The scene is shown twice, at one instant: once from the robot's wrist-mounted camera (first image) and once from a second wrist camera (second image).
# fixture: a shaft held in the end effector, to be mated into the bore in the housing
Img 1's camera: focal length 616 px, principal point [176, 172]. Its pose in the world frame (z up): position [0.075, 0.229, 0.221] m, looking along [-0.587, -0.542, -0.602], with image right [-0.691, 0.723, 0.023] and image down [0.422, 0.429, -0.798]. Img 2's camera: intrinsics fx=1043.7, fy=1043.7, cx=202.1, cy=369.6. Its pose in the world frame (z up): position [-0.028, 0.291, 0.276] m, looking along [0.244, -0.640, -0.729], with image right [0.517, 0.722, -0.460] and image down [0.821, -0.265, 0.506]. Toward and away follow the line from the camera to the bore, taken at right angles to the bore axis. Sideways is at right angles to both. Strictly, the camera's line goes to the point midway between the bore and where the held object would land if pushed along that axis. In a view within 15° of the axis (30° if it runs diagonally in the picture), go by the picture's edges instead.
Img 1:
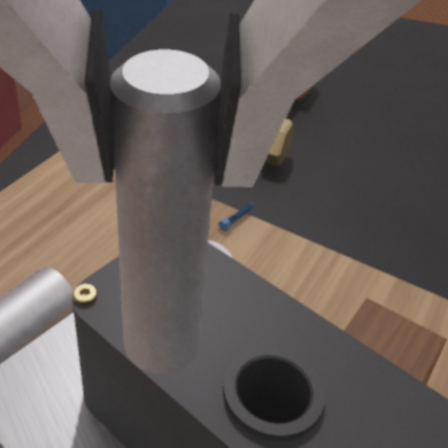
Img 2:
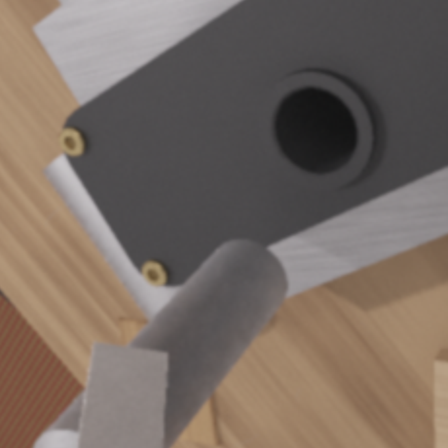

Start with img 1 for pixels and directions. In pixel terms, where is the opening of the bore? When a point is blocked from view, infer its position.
[273, 387]
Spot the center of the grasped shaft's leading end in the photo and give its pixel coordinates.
[162, 345]
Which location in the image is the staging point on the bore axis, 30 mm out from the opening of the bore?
[290, 303]
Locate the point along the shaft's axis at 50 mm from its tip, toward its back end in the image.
[164, 175]
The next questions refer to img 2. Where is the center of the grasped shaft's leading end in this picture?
[252, 273]
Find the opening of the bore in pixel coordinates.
[314, 132]
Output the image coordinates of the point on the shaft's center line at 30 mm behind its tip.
[188, 348]
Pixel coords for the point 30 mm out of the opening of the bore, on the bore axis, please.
[249, 191]
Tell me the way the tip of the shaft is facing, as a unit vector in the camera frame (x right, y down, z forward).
[0.42, -0.52, 0.74]
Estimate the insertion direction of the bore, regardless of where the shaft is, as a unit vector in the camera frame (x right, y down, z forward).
[0.46, -0.51, 0.73]
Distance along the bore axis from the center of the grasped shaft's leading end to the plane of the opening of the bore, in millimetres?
14 mm
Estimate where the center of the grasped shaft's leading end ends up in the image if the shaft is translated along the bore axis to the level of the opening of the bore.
[280, 244]
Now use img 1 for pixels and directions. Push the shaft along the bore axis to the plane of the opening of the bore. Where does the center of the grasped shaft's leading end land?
[161, 382]
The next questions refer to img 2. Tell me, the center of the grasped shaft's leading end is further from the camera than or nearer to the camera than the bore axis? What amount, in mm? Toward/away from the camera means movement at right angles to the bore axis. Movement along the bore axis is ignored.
further, 24 mm
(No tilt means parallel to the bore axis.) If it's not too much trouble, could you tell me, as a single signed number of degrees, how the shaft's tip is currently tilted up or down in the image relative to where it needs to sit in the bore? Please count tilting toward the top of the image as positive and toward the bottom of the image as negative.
+2°
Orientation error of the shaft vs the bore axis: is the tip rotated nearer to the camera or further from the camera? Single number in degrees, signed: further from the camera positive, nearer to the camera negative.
1
